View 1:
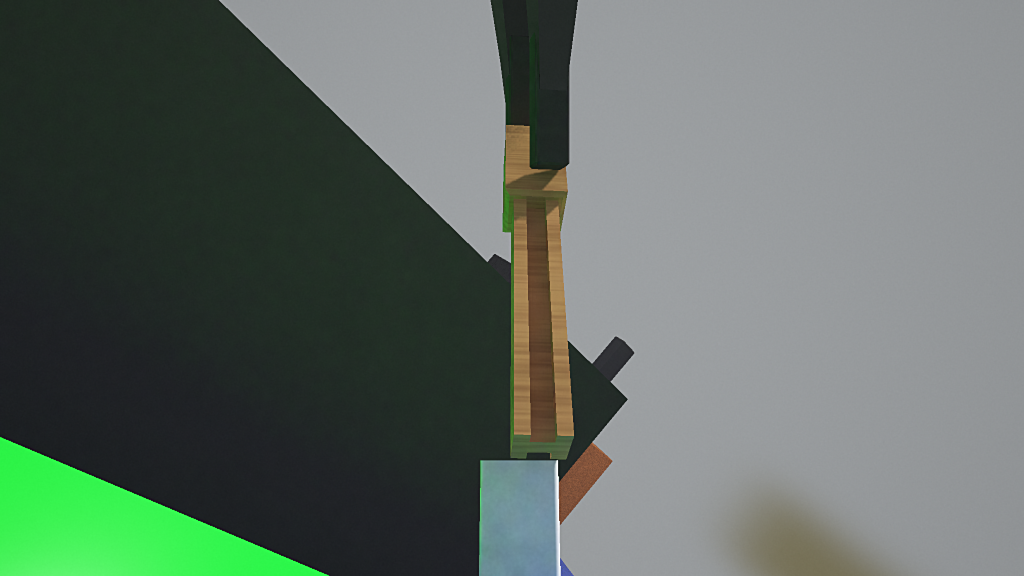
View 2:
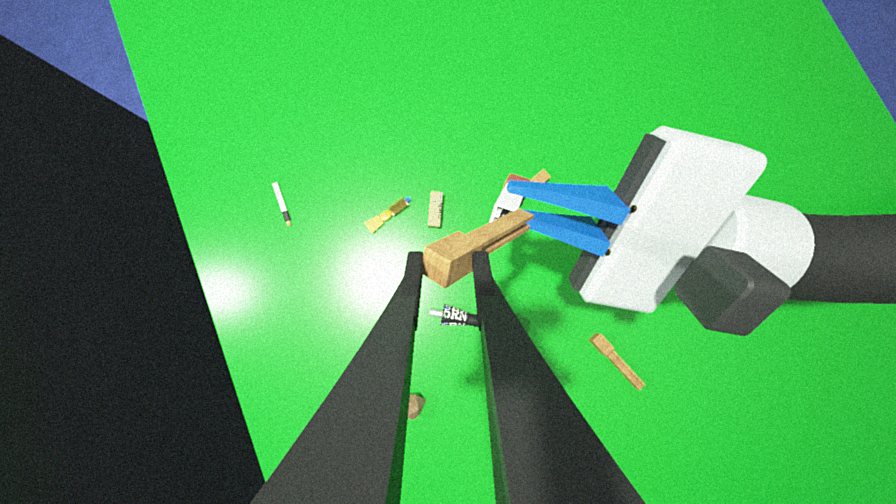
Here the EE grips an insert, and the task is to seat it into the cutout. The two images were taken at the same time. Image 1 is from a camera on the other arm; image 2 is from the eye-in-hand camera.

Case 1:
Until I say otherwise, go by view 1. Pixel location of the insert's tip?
(541, 447)
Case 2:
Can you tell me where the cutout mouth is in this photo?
(518, 460)
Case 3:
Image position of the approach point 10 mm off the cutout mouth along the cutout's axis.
(518, 407)
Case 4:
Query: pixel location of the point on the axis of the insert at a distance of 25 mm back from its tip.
(537, 326)
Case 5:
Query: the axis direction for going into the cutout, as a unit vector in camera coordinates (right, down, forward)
[0.00, 0.96, -0.29]
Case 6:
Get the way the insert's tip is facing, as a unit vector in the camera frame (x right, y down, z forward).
[0.00, 0.79, -0.62]
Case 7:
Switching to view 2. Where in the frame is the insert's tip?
(524, 219)
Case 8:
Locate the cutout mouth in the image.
(503, 216)
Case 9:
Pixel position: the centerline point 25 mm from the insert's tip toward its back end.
(502, 231)
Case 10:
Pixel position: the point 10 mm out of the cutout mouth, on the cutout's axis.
(500, 223)
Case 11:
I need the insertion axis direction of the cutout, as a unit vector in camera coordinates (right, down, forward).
[0.32, -0.48, 0.82]
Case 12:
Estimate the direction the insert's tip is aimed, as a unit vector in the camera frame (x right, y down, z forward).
[0.63, -0.32, 0.71]
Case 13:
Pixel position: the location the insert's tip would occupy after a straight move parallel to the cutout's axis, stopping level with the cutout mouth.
(524, 217)
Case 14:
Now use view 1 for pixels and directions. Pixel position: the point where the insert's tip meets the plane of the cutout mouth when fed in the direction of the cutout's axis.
(541, 459)
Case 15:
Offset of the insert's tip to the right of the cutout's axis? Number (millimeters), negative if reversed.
4
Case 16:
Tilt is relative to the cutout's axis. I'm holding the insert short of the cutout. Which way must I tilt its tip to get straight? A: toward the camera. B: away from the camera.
B
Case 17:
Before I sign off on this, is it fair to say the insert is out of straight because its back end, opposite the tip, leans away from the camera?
Yes
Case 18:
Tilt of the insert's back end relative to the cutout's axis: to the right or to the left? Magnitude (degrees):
0 deg
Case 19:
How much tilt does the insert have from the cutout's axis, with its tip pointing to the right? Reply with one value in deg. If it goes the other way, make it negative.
0
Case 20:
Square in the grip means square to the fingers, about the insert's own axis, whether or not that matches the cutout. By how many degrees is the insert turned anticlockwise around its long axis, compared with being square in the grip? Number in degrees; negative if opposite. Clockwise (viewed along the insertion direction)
-12
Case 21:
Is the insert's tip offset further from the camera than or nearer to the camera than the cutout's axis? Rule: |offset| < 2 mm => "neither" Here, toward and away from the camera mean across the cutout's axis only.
Nearer
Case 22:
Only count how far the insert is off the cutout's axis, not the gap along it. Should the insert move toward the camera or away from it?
away
